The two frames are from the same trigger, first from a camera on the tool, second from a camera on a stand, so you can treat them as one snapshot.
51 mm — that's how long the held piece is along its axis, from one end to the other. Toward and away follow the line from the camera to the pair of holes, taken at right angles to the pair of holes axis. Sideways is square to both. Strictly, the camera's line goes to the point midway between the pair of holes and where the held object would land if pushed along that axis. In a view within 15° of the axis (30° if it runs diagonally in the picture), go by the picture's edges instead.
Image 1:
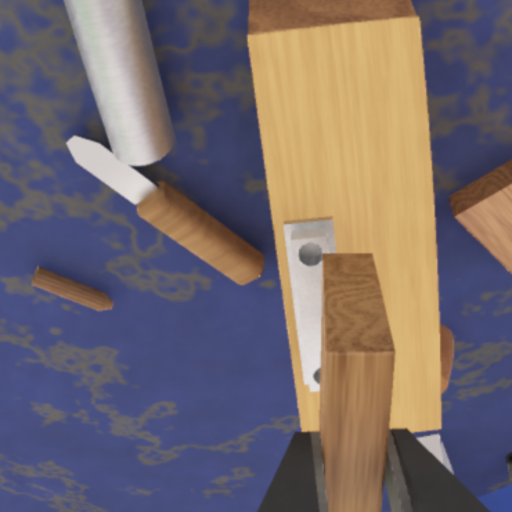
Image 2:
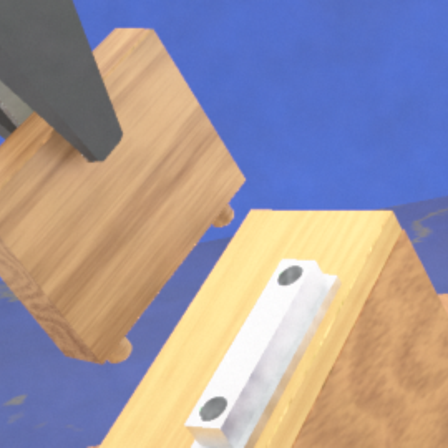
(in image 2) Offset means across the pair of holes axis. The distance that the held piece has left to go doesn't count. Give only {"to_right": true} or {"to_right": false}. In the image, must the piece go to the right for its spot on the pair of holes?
{"to_right": true}

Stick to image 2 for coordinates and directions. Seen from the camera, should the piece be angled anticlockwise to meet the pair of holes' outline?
Yes
